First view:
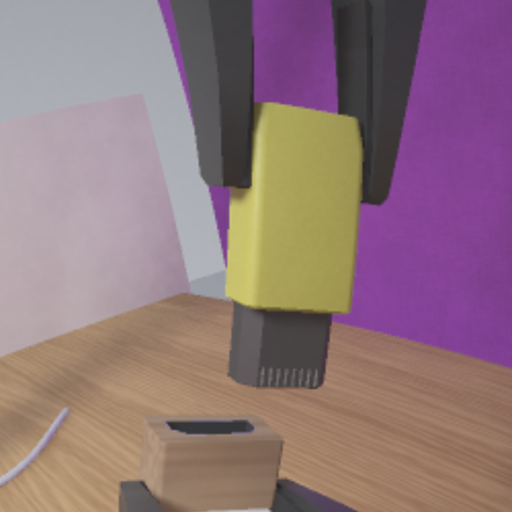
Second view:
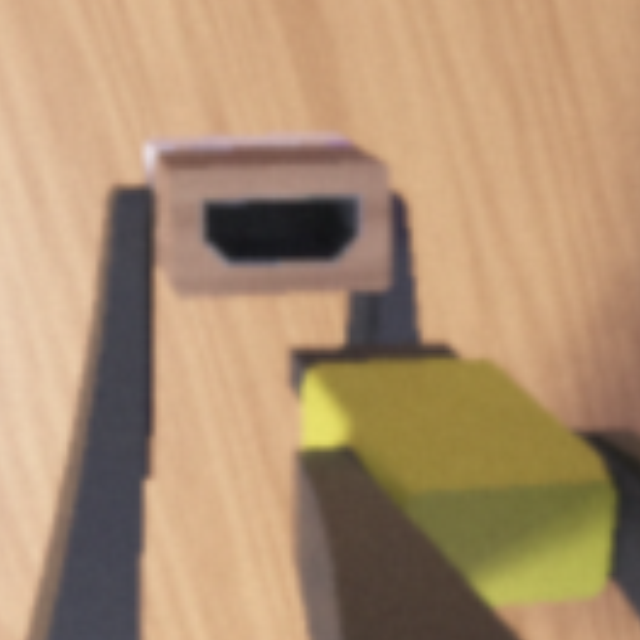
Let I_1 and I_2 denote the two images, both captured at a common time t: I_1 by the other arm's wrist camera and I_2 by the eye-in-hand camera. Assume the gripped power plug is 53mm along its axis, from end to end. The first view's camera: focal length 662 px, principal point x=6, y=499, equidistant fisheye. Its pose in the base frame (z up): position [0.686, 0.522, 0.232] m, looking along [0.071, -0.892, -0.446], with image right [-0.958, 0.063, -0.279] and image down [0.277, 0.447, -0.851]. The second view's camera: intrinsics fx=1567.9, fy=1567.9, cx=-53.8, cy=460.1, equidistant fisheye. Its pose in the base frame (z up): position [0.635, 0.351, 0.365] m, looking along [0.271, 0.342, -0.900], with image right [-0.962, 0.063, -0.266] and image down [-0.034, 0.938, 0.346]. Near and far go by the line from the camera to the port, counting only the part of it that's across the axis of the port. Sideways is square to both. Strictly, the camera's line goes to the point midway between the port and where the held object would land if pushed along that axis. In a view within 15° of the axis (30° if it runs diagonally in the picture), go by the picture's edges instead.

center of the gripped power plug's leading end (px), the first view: x=279, y=382
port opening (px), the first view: x=213, y=427
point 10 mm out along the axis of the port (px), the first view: x=217, y=383
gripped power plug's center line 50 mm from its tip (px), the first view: x=298, y=125
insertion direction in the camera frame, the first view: [0.02, 0.89, 0.45]
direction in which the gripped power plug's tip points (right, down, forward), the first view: [0.02, 0.89, 0.45]
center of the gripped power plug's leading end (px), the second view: x=366, y=374
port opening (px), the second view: x=282, y=230
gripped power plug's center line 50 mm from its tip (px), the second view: x=499, y=534
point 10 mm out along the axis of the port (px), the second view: x=299, y=247
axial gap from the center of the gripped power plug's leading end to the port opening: 15 mm
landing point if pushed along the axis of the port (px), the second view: x=337, y=341
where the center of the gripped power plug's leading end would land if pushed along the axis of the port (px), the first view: x=269, y=452
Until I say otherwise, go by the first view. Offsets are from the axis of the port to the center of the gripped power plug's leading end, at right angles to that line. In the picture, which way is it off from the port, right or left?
right
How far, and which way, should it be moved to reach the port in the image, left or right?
13 mm left
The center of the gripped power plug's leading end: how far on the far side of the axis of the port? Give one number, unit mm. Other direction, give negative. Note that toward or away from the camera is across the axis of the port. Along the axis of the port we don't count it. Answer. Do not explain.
-10
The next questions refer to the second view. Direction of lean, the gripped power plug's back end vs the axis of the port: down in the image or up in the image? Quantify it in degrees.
0°
